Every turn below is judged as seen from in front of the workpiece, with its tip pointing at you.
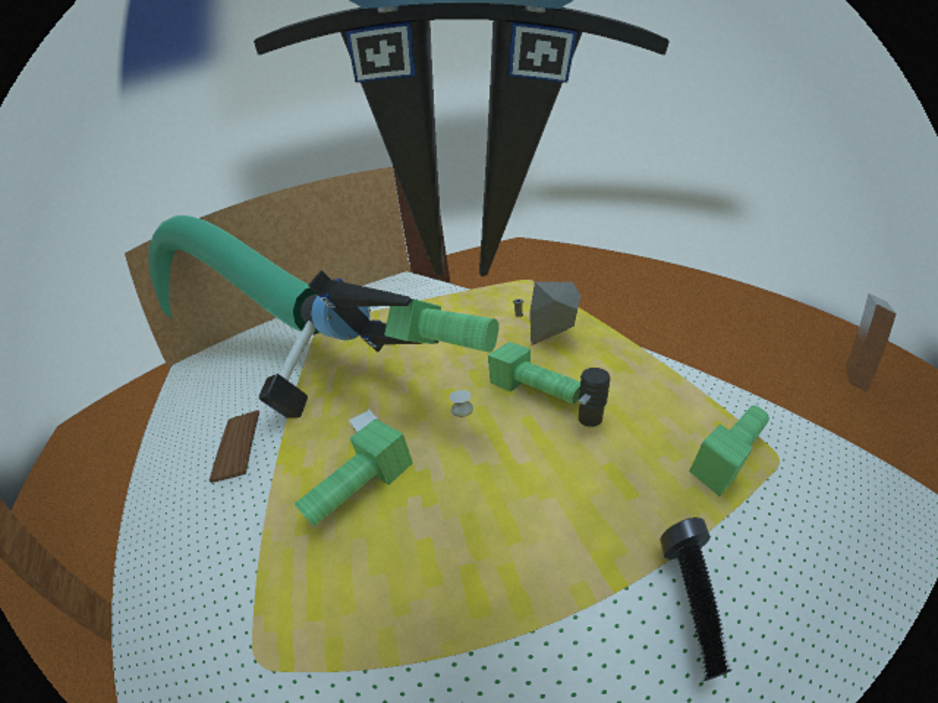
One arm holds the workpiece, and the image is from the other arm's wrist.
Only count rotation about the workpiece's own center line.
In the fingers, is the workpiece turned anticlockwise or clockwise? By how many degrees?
Anticlockwise, 31.4 degrees
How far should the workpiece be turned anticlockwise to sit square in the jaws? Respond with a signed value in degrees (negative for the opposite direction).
-31.4
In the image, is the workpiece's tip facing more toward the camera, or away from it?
Toward
